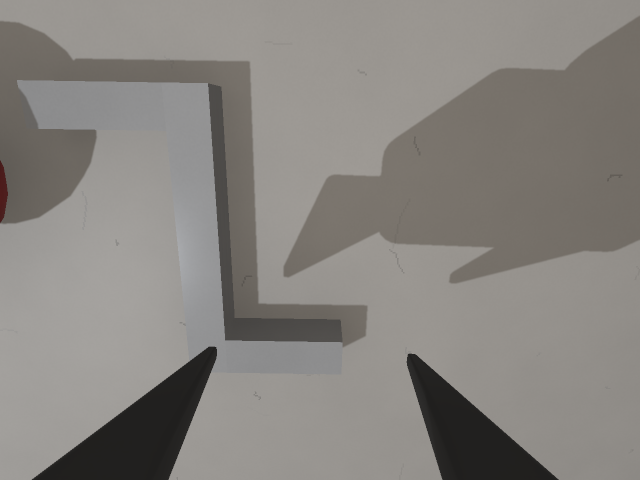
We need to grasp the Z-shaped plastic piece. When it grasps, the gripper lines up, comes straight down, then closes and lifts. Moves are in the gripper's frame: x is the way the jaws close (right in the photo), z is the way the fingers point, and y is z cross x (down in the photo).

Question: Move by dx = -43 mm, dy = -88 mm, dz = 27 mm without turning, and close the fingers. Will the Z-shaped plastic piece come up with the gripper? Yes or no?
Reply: No

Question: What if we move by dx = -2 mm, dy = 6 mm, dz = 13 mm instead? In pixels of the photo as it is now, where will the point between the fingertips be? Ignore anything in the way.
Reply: (306, 347)
